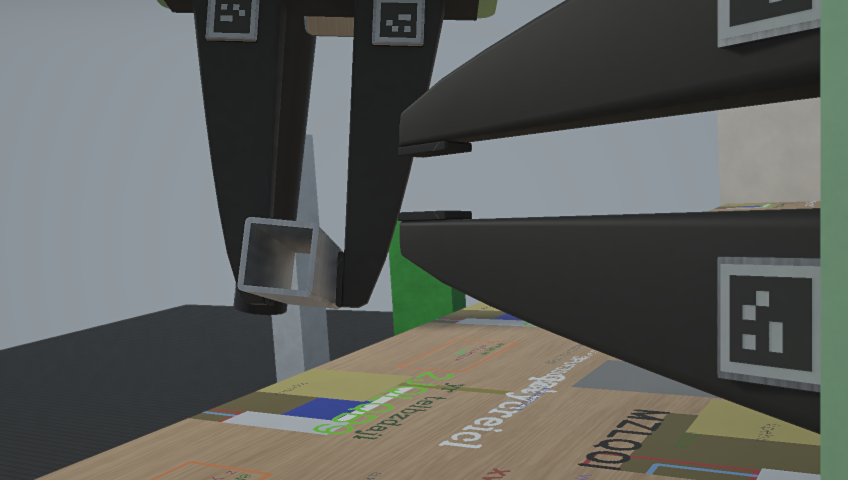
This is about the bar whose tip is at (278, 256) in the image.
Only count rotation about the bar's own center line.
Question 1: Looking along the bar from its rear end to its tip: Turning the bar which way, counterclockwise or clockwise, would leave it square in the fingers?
clockwise
